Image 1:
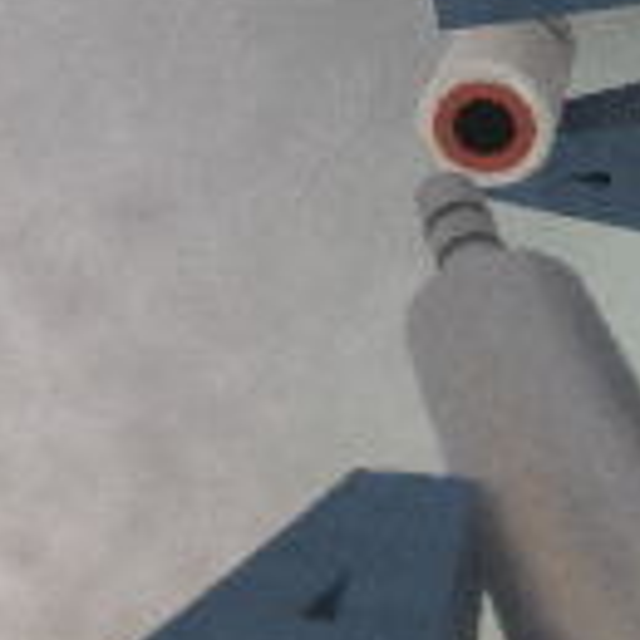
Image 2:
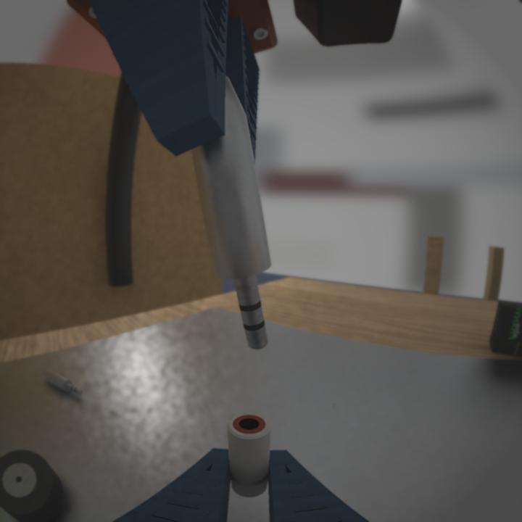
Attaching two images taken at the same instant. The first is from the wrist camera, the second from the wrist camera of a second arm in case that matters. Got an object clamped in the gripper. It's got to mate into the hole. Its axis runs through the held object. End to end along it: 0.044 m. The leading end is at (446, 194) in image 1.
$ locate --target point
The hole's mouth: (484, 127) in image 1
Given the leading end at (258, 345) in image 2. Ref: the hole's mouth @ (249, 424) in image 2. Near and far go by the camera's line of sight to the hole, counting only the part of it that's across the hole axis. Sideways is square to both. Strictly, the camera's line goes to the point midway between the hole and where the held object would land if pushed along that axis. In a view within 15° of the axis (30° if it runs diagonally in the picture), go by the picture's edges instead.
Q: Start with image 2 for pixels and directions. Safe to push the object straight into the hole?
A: Not yet. Swing the object's tail end 11° right and 16° farther from the camera, pivoting on its leading end. Move the object 1.6 mm left. Then slide it straight in.
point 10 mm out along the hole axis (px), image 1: (464, 176)
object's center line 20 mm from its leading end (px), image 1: (530, 395)
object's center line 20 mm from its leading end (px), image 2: (235, 229)
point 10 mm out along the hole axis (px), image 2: (249, 383)
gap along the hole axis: 17.8 mm
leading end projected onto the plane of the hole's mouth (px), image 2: (256, 425)
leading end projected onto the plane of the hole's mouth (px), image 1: (485, 104)
